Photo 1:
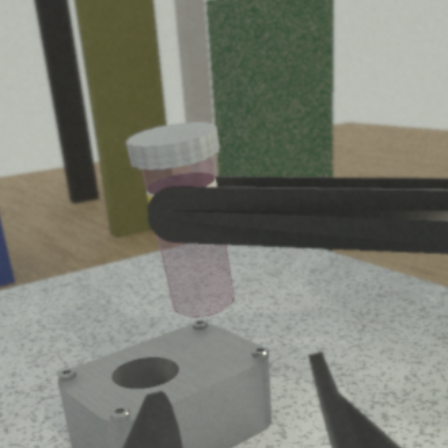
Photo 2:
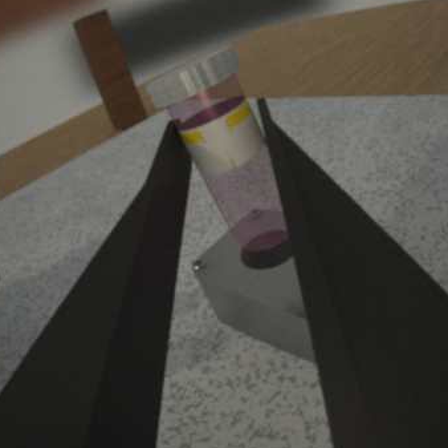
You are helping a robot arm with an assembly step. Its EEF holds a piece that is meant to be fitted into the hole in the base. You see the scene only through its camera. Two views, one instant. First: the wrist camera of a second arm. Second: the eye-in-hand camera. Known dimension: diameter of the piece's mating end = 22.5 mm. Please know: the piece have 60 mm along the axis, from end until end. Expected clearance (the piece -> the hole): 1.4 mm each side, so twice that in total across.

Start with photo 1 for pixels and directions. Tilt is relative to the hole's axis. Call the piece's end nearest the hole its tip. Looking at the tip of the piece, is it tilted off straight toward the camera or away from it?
Away

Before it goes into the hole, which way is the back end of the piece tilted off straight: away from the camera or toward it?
The back end is tilted 5° toward the camera.

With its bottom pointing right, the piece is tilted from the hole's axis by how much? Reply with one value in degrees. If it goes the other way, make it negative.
6

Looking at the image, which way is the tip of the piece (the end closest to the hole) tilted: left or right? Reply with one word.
right

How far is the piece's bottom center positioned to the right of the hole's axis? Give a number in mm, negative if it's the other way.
24

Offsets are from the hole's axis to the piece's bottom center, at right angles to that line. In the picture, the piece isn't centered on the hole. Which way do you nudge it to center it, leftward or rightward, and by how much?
Leftward, 24 mm
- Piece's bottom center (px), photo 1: (204, 303)
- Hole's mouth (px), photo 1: (145, 372)
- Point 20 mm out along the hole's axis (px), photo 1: (138, 323)
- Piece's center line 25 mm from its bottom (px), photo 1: (191, 238)
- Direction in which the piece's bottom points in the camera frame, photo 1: [0.14, 0.84, 0.52]
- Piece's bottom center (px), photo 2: (268, 230)
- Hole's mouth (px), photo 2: (269, 248)
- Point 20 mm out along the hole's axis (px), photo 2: (255, 210)
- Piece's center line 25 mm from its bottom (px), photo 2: (237, 167)
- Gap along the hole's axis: 26 mm
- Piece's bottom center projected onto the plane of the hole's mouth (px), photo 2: (287, 283)
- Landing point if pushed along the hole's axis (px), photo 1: (210, 366)
